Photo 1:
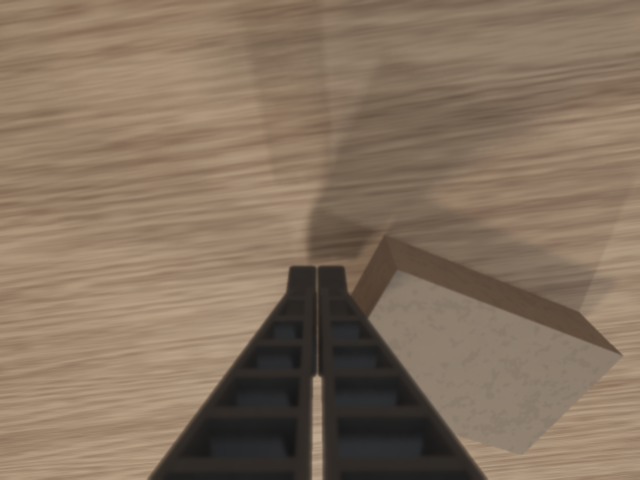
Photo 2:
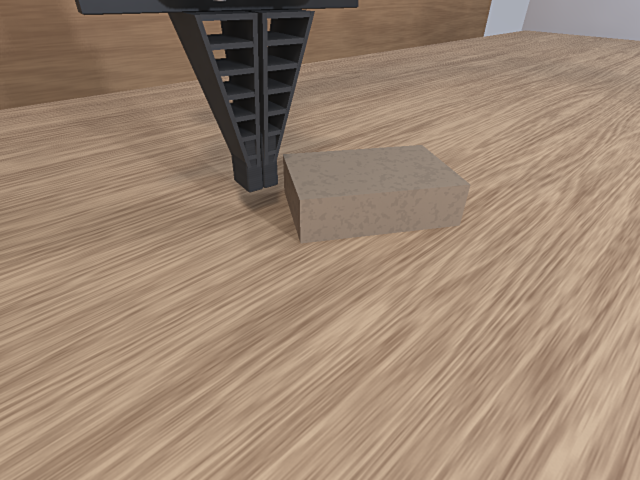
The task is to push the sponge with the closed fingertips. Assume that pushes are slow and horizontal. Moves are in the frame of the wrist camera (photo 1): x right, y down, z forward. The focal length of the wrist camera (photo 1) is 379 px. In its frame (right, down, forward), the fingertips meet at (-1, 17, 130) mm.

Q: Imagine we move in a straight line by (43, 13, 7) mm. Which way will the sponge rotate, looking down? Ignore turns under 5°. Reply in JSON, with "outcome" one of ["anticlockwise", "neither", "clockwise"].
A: {"outcome": "clockwise"}

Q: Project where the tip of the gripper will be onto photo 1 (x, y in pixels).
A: (436, 323)

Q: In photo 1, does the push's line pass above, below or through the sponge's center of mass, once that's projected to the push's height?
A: Above it
